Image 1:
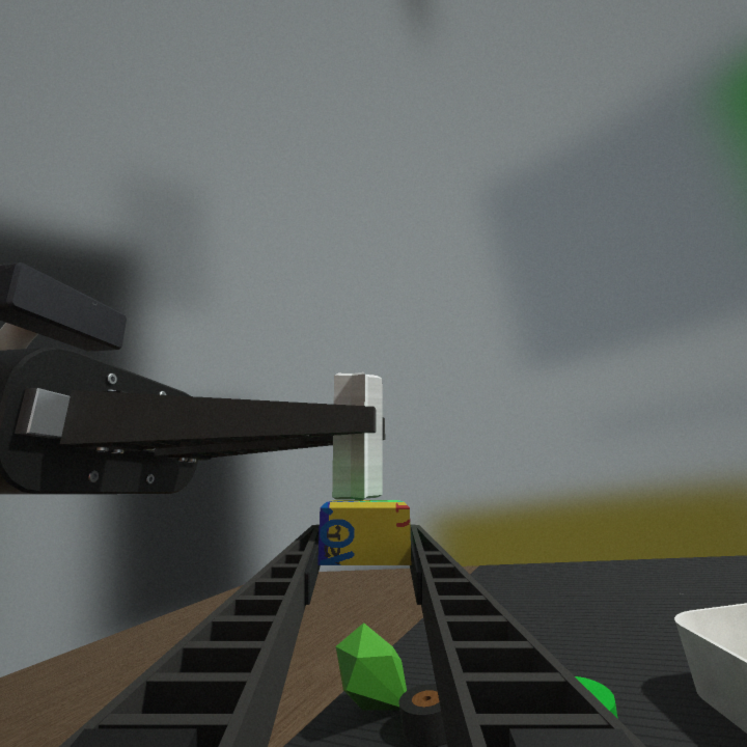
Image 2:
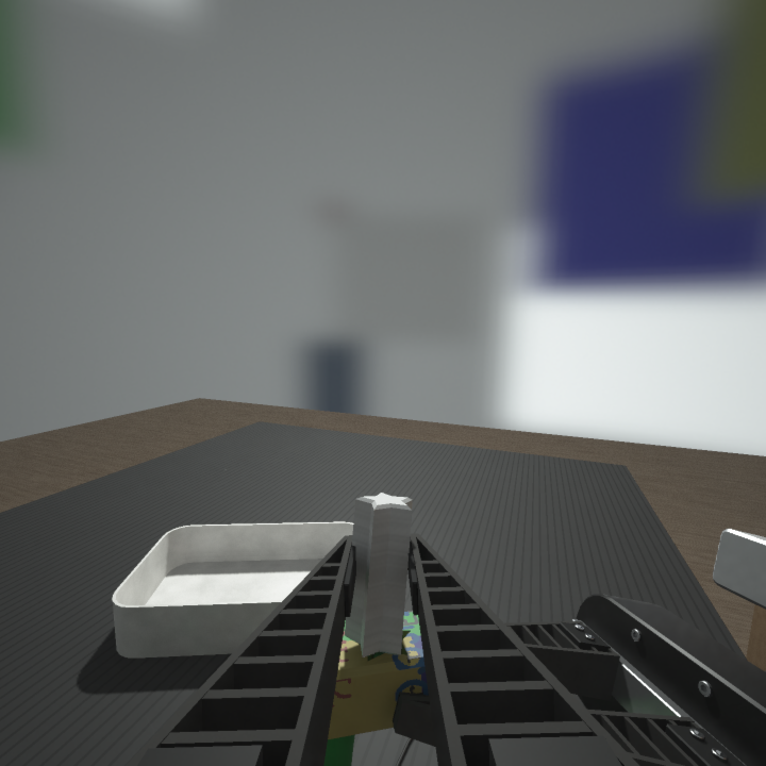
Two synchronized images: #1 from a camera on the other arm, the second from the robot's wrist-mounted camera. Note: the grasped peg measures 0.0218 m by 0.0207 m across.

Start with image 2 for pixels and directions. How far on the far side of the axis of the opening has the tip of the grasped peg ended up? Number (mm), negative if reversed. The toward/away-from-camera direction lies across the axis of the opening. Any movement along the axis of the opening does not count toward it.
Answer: -2.7
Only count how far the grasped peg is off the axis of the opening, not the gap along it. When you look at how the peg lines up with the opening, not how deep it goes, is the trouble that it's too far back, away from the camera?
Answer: No
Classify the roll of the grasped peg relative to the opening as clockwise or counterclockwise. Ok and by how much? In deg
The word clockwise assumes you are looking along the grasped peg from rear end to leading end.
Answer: Counterclockwise, 3°
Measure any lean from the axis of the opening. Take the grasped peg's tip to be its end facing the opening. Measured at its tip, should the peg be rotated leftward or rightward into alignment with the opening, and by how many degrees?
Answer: Rightward, 6°
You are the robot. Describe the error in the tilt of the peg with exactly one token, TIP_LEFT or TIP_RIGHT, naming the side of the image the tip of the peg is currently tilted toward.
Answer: TIP_LEFT
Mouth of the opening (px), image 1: (360, 500)
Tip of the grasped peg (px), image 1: (355, 497)
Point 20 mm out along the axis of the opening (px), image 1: (360, 451)
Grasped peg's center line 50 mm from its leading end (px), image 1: (355, 379)
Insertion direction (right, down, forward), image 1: [0.00, 0.96, -0.28]
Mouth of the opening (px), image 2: (383, 640)
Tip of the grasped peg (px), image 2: (375, 642)
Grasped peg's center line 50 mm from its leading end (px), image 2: (386, 503)
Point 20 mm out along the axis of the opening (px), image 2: (381, 586)
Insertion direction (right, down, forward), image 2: [0.03, 1.00, 0.01]
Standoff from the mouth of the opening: 1.1 mm
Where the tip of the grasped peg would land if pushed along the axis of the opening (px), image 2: (375, 645)
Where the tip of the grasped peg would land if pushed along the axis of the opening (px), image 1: (355, 500)
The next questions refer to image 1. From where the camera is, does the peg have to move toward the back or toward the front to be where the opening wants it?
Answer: front
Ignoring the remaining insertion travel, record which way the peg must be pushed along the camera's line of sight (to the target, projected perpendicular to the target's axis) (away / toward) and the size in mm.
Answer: Toward, 3.2 mm
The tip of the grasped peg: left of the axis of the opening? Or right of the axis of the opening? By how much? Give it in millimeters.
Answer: Left, 2.2 mm
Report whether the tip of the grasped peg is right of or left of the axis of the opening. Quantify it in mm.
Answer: Left, 2.2 mm
